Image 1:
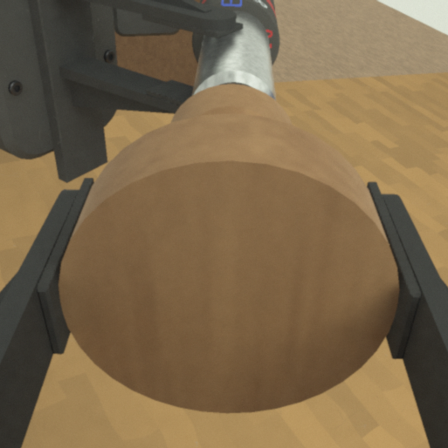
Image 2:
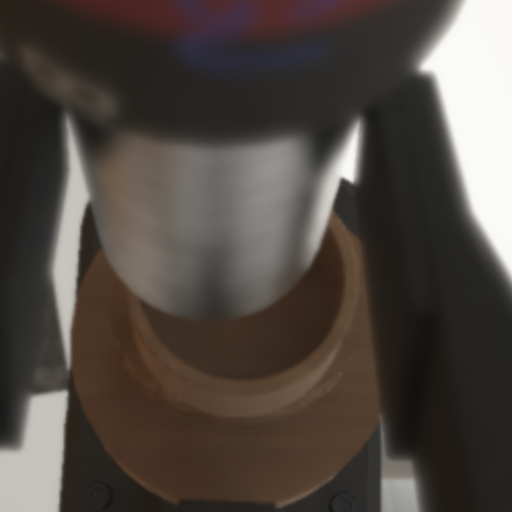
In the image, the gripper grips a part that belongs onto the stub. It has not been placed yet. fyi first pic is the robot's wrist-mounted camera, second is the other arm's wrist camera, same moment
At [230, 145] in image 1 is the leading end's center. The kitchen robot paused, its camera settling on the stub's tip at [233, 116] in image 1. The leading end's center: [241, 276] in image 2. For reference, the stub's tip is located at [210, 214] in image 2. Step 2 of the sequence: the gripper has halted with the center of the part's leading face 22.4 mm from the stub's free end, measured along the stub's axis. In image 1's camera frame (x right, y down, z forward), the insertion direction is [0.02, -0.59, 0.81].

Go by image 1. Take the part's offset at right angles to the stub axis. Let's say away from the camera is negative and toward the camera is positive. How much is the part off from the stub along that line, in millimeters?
+3.6 mm
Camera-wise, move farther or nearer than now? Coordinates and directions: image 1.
Farther
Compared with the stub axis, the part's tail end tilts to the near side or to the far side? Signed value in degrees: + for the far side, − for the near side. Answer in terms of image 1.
0
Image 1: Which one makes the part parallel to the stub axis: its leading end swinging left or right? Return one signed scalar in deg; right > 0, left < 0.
1
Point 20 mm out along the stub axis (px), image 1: [232, 155]
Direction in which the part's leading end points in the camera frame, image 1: [0.01, -0.59, 0.81]
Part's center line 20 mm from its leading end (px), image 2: [236, 314]
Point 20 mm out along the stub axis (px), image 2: [209, 268]
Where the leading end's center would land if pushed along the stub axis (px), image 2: [248, 218]
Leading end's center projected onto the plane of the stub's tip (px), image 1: [232, 102]
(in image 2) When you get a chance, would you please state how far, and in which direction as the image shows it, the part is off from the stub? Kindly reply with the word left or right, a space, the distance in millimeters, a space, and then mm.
right 3.7 mm
